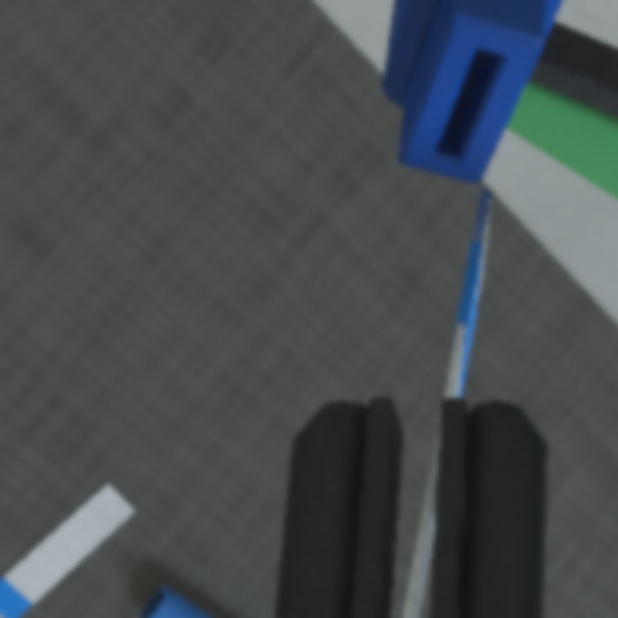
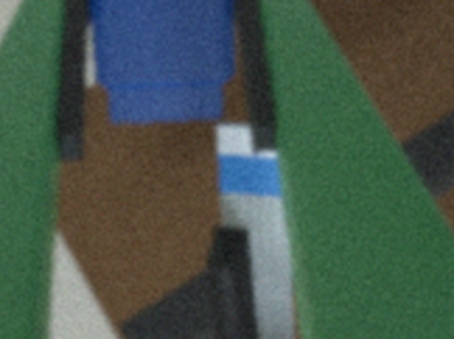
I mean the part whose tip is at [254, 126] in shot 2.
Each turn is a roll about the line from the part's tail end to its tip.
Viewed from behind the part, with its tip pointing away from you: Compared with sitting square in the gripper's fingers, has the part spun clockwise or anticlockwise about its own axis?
Clockwise
